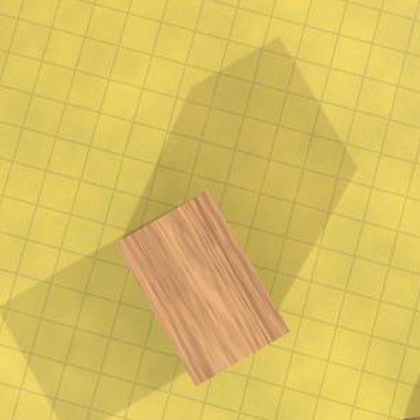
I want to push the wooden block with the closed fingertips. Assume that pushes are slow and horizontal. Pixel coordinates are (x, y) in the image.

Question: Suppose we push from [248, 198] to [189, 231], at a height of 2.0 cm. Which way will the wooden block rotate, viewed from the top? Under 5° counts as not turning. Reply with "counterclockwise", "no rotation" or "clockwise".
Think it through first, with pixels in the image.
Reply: In the image, it goes mostly left.
The center of mass is at [199, 282].
The push's line passes above the center of mass.
Pushing left, above the center of mass, turns it counterclockwise.
Answer: counterclockwise
